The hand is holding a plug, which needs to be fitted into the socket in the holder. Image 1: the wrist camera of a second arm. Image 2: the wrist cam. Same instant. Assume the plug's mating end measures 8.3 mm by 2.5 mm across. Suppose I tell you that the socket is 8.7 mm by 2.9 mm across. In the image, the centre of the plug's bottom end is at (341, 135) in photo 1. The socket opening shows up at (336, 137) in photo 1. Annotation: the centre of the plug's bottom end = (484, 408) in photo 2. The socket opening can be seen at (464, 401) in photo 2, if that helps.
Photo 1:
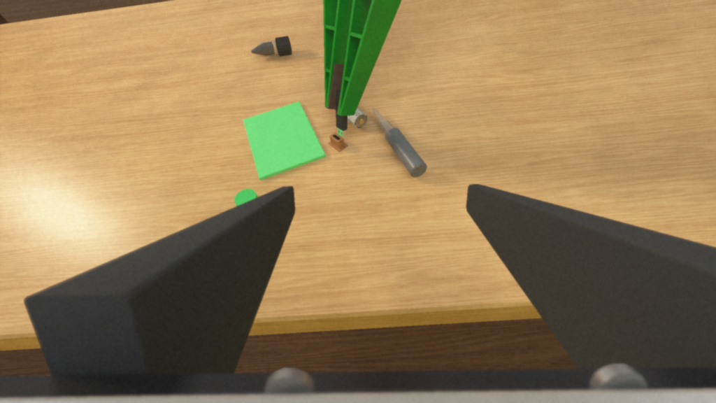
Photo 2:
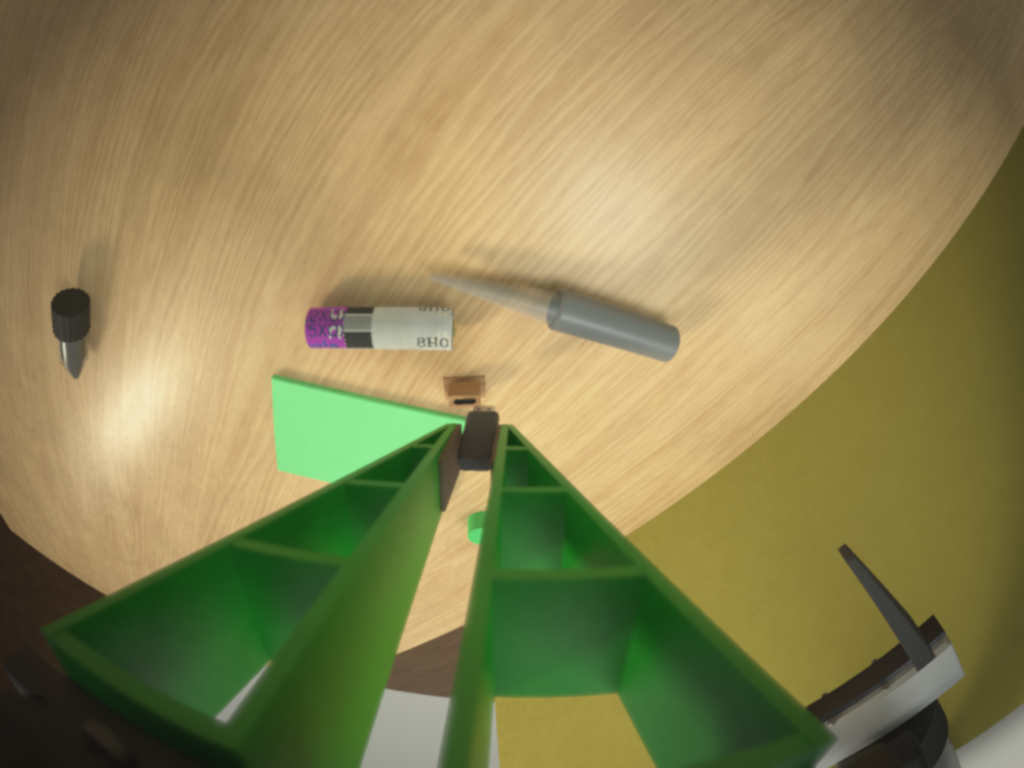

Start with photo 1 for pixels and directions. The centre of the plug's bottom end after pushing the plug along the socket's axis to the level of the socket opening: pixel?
(342, 140)
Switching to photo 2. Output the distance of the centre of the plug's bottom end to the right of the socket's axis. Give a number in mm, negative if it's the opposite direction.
+7.3
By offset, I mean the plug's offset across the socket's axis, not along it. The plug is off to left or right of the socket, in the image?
Right
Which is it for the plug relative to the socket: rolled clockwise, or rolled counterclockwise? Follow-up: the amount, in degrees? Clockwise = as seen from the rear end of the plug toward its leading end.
0.0°
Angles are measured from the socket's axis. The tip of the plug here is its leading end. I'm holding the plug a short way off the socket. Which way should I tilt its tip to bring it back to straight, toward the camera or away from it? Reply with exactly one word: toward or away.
toward
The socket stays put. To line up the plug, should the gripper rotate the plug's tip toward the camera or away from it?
Rotate the tip 15.6° toward the camera.
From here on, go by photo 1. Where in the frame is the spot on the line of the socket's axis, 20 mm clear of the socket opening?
(332, 118)
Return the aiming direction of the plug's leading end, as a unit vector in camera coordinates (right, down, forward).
[-0.04, 0.78, 0.62]
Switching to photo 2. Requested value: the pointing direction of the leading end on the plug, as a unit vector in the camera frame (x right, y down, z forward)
[0.03, -0.36, 0.93]
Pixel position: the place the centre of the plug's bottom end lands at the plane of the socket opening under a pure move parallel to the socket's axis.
(484, 398)
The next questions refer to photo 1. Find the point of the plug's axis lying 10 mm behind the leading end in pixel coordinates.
(341, 124)
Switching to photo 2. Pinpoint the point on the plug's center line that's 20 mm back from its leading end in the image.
(480, 435)
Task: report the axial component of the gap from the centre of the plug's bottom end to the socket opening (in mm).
5.4
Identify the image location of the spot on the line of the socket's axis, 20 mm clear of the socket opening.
(464, 439)
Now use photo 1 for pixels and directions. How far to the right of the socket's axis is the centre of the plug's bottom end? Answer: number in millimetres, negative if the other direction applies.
+4.5
